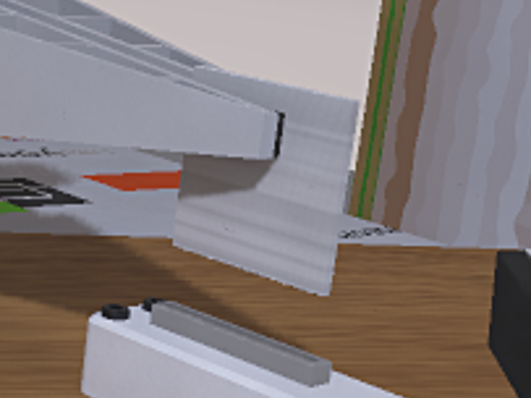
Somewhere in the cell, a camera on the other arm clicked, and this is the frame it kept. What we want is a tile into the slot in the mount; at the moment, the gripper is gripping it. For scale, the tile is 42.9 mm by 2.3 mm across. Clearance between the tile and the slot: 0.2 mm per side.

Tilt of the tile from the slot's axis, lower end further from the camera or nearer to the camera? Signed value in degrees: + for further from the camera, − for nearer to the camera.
0.0

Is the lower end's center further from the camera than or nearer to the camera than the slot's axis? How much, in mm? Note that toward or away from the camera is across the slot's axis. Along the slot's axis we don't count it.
0.0 mm
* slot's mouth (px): (238, 330)
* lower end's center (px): (247, 269)
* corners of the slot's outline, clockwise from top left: (163, 304), (171, 303), (320, 359), (312, 361)
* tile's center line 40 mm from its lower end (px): (273, 82)
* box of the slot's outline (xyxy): [163, 303, 320, 361]
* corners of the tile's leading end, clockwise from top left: (171, 245), (178, 244), (329, 295), (322, 297)
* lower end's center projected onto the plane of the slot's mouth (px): (238, 331)
